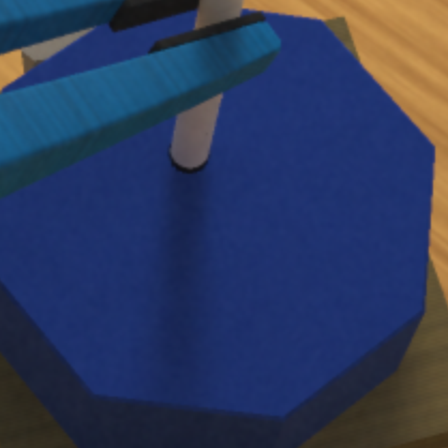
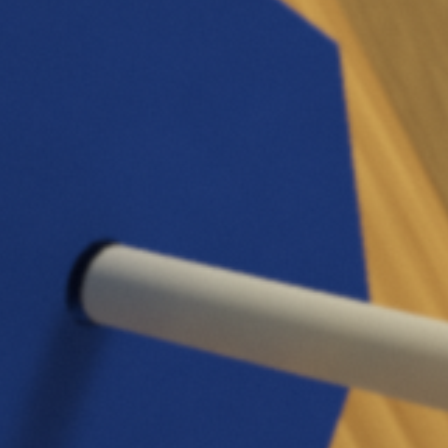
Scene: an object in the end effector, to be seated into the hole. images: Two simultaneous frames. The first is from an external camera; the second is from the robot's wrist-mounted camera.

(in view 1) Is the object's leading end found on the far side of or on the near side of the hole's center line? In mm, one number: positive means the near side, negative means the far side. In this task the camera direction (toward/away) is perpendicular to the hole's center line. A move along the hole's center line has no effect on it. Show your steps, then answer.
View 1: tip at [189, 150], hole at [189, 154]
View 2: tip at [110, 284], hole at [98, 282]
Let g be the gap along the axis, d the offset away from view 1's camera, and s the offset to the right in view 1
s ≈ -0.1 mm
In view 1 it looks 0.7 mm out along the axis: 0.43 g + 0.9 d = 0.7
In view 2 it looks 1.1 mm out along the axis: 0.77 g + 0.13 d + 0.63 s = 1.1
Solving: g = 1.5 mm, d = 0.1 mm
So: -0.1
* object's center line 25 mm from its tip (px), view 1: [202, 92]
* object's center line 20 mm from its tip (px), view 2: [287, 327]
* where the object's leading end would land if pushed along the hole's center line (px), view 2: [98, 281]
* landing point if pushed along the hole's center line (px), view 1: [188, 154]
